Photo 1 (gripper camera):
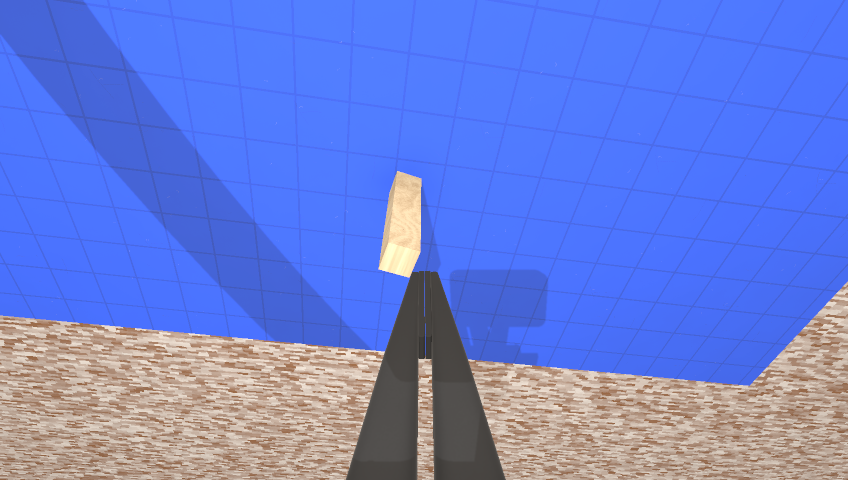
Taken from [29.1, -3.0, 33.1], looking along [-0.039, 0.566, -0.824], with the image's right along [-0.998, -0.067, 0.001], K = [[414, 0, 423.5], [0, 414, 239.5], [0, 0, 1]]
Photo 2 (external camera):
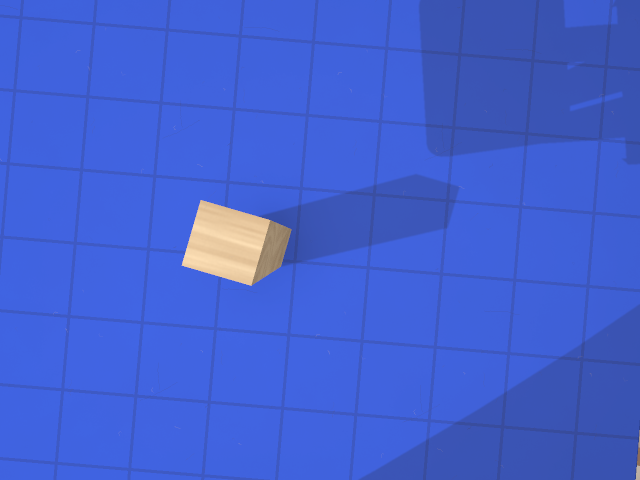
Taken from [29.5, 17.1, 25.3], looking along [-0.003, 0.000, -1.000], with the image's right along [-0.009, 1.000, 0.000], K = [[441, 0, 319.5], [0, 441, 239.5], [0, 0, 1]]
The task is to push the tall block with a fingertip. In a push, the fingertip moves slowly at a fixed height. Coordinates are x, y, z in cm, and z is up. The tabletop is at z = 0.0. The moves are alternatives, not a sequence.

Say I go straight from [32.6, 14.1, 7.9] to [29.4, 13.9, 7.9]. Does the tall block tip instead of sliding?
Yes.

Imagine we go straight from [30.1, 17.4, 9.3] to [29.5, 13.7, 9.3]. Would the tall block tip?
Yes
